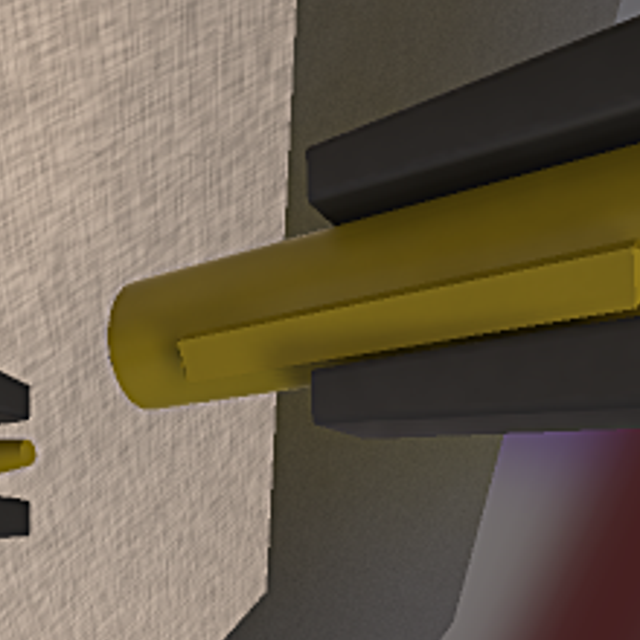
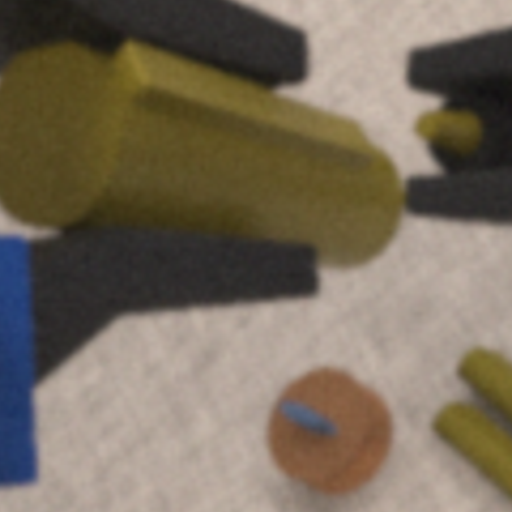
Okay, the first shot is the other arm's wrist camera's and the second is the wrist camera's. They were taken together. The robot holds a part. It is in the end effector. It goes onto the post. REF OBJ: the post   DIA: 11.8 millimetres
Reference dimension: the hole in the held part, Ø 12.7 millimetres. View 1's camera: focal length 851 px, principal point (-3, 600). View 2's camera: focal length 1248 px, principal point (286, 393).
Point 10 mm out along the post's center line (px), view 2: (384, 114)

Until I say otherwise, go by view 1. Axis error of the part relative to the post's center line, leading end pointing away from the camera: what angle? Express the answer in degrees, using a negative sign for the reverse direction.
5

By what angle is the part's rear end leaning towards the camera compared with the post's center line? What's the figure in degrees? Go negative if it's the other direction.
5
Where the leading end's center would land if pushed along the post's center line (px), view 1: (31, 370)
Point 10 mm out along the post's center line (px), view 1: (91, 444)

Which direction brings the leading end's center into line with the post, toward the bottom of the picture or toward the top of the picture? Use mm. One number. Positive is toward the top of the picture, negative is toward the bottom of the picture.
-10.7

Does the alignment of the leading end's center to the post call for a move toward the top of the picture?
No
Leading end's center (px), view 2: (346, 204)

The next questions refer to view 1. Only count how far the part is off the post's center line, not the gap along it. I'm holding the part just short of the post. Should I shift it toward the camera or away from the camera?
I should shift it toward the camera.

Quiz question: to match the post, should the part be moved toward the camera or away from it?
Toward it
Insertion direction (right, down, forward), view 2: [0.59, -0.04, 0.80]
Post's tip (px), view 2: (425, 125)
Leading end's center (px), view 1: (143, 347)
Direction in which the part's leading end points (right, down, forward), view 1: [-0.73, -0.03, 0.68]
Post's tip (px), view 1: (28, 452)
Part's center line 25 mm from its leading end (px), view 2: (226, 176)
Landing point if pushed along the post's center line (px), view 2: (419, 215)
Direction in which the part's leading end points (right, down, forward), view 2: [0.52, -0.02, 0.85]
